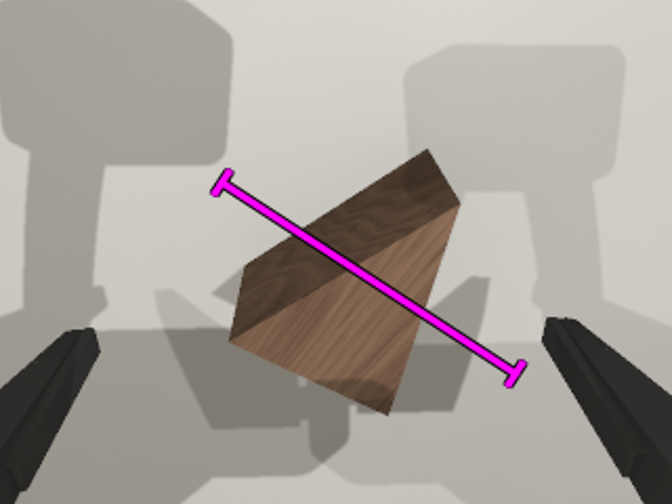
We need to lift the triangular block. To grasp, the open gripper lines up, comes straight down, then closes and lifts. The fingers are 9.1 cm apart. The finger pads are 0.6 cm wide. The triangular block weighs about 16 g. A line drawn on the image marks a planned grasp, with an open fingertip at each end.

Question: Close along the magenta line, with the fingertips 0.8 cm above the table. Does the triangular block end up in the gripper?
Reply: Yes.
